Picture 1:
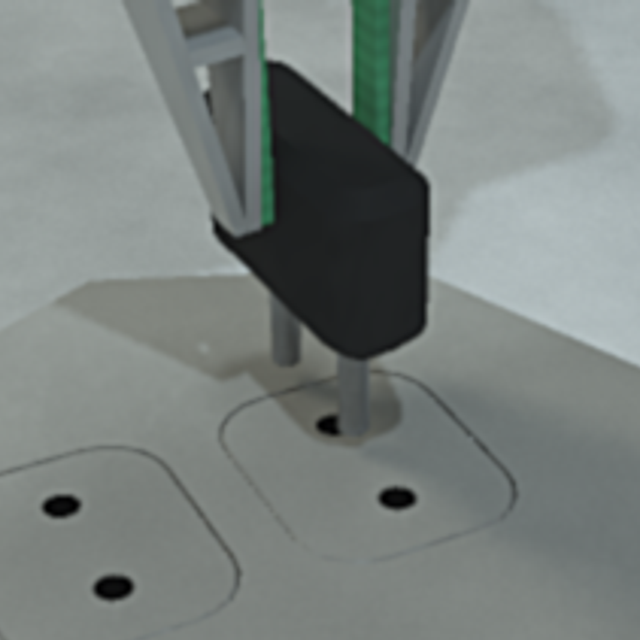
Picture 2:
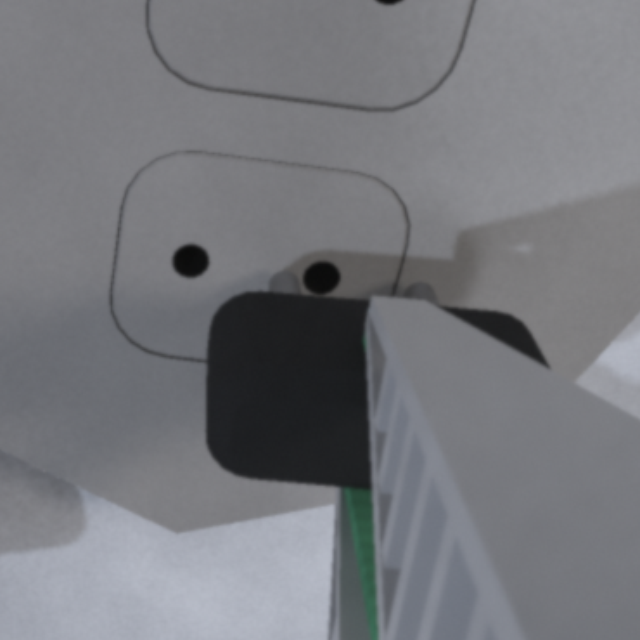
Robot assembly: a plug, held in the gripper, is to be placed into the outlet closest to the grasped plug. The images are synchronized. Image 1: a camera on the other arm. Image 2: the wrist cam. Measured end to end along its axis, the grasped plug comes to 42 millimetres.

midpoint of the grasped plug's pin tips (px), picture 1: [320, 394]
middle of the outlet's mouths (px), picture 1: [364, 460]
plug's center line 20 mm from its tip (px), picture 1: [316, 272]
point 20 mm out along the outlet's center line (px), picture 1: [367, 335]
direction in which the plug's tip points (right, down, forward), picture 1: [0.04, 0.67, 0.74]
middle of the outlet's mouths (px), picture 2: [256, 269]
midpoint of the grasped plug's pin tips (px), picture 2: [351, 289]
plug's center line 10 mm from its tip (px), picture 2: [359, 319]
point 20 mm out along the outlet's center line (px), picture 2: [264, 337]
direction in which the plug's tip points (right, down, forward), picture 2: [0.08, -0.48, 0.88]
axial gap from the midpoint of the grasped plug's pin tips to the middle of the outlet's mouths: 3 mm
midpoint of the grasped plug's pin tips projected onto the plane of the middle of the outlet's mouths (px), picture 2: [348, 279]
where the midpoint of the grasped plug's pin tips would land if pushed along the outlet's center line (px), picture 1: [320, 411]
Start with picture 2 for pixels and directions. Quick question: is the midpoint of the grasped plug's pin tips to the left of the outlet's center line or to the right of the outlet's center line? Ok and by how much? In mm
13 mm right
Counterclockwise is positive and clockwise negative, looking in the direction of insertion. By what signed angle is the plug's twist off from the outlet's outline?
+4°
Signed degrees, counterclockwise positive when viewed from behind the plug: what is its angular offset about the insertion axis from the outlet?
+4
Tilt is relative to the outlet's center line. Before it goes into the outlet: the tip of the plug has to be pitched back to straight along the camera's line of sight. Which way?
Toward the lens
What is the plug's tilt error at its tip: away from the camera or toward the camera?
The tip is off by 3° away from the camera.
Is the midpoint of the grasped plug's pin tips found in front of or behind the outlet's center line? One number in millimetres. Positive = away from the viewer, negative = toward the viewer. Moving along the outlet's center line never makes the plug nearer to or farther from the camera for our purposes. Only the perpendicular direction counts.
+5
